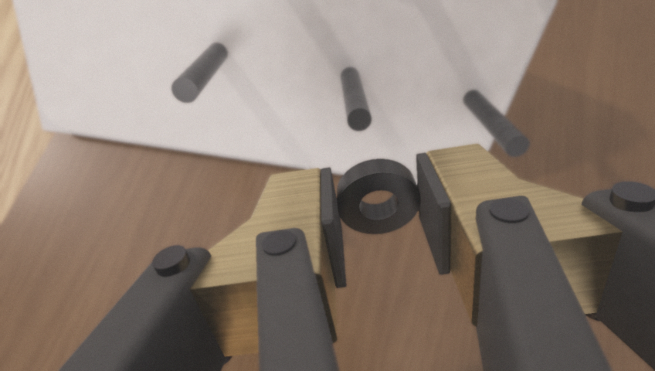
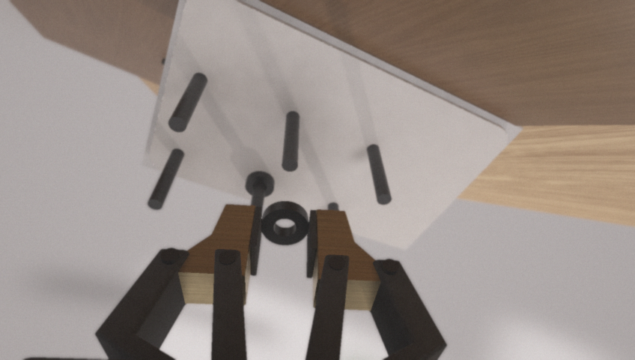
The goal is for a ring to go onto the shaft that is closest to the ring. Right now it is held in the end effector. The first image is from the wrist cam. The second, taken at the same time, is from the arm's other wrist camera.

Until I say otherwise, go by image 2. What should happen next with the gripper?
Tilt the ring's tail end 7° away from the viewer, pivoting on its leading end. Move the ring 1.5 mm away from the viewer. Then guide it straight on.

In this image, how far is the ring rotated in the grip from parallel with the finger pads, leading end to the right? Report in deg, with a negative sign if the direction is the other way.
0
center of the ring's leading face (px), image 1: (375, 189)
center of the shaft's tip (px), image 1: (359, 120)
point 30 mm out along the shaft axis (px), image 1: (372, 180)
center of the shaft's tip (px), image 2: (289, 165)
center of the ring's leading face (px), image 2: (285, 218)
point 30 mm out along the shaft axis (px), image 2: (286, 219)
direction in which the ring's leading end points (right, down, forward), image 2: [-0.03, -0.55, 0.83]
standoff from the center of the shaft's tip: 31.4 mm
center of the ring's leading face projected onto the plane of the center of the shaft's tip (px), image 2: (289, 162)
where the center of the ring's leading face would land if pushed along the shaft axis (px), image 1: (361, 125)
